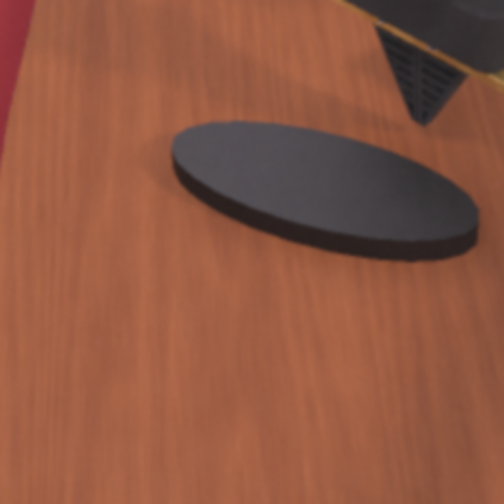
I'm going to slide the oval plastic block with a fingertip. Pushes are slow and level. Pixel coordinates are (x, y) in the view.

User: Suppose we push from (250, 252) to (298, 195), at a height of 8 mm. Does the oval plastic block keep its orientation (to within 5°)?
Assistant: No
